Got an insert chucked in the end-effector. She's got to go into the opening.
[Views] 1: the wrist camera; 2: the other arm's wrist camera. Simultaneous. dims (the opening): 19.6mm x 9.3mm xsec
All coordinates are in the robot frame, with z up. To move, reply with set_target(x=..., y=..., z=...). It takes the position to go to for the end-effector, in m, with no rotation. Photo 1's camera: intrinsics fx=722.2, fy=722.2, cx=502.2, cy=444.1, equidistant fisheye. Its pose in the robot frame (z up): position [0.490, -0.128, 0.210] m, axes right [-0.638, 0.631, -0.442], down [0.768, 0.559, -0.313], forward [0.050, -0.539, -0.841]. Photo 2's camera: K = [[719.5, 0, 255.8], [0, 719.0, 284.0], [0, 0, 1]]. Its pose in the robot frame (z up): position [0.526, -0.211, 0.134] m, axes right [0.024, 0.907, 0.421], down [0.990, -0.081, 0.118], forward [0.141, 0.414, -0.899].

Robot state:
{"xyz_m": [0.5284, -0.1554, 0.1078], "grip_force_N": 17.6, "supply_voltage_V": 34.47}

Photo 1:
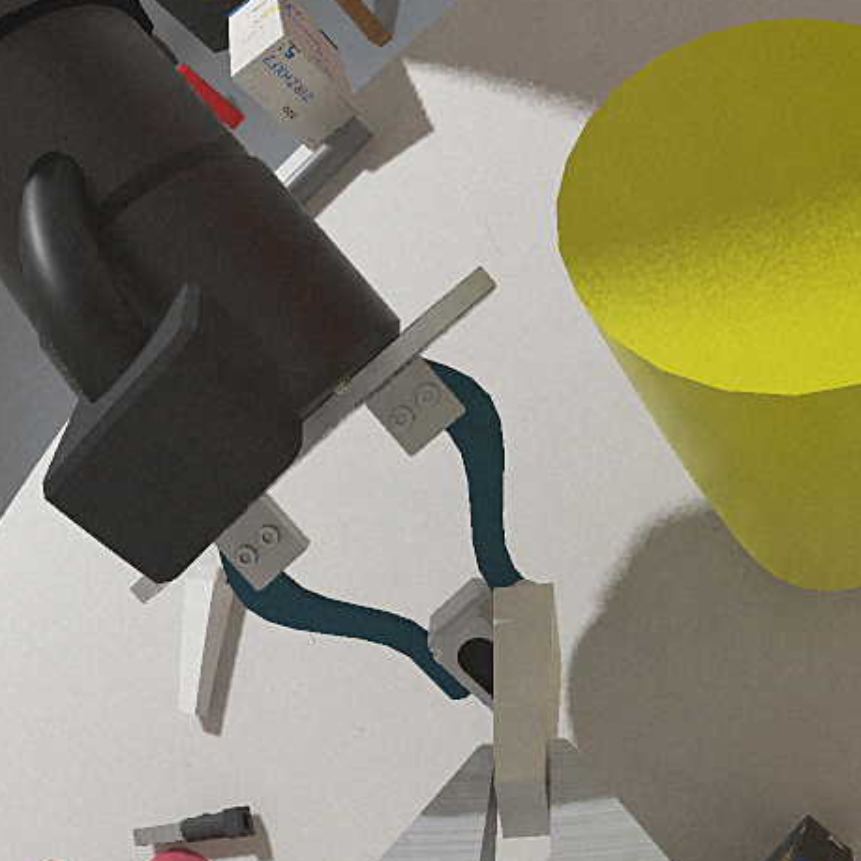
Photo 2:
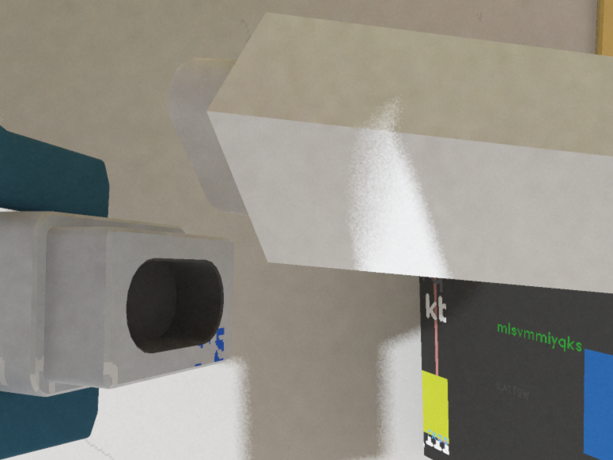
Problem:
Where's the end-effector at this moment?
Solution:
[0.5284, -0.1554, 0.1078]
